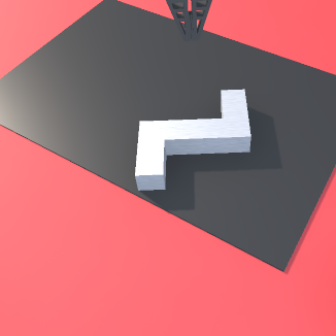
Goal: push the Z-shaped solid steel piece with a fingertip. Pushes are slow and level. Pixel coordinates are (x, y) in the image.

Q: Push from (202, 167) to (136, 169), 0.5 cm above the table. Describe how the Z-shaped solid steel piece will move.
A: It slides, and turns clockwise by about 15° (seen from above).
